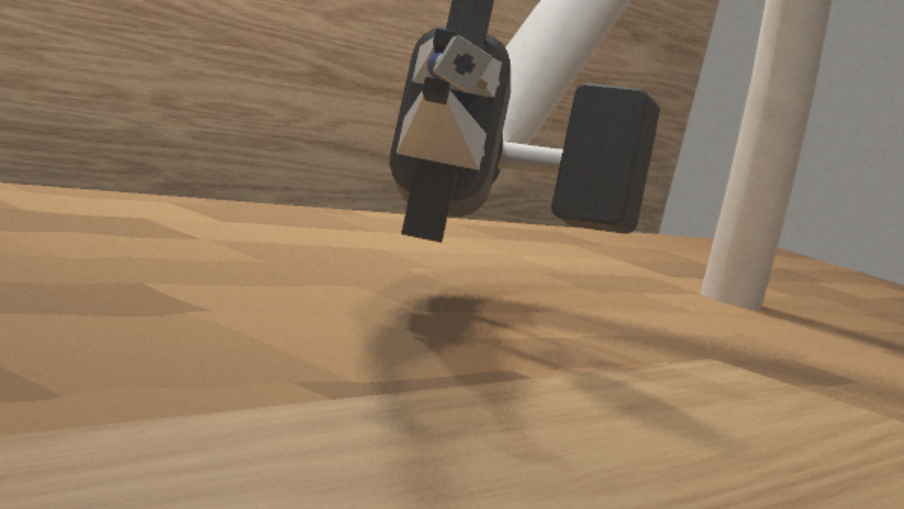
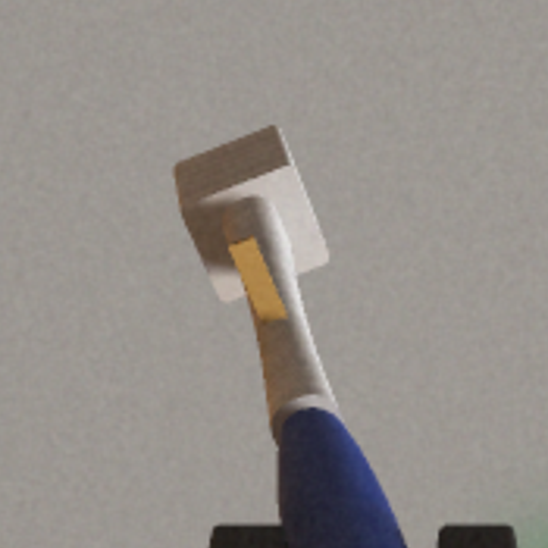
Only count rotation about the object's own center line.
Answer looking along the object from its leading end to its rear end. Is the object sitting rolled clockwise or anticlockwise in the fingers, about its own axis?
clockwise

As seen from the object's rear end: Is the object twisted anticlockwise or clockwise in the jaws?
anticlockwise

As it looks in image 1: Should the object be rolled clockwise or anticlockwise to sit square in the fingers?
anticlockwise
